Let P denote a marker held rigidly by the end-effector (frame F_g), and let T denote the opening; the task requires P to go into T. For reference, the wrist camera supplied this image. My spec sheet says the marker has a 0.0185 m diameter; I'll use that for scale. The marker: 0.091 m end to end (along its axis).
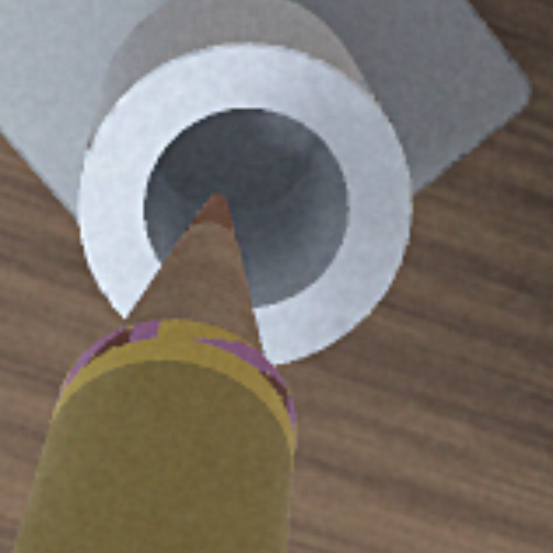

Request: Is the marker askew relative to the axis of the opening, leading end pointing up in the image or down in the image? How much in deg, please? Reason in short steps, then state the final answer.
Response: Leading end at (217, 202)
50 mm back along its center line: (164, 488)
If it were straight, that would be at (233, 357)
The difference has a component of 135.0 px down in the image
At about 13.18 px/mm, that's 135.0 / 13.18 = 10.2 mm
Its back end leans asin(10.2 / 50) = 12° that way, so its leading end points up in the image
So: up, 12°

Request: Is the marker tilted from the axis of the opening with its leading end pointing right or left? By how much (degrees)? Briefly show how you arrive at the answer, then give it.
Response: Leading end at (217, 202)
50 mm back along its center line: (164, 488)
If it were straight, that would be at (233, 357)
The difference has a component of 71.1 px left
At about 13.9 px/mm, that's 71.1 / 13.9 = 5.1 mm
Its back end leans asin(5.1 / 50) = 6° that way, so its leading end points right
So: right, 6°

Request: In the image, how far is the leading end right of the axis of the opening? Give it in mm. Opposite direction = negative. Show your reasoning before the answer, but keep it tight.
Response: Leading end at (217, 202), opening at (246, 209)
Gap along the axis ≈ 6.6 mm
Pushed straight in, it lands at (215, 188)
Its miss has a component of 30.7 px left
Scale that way ≈ 10.06 px/mm
Offset = 30.7 / 10.06 = 3.1 mm
So: -3.1
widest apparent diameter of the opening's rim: 206 px
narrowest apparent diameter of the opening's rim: 198 px
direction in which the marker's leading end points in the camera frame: [0.00, -0.40, 0.92]
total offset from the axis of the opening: 3.8 mm
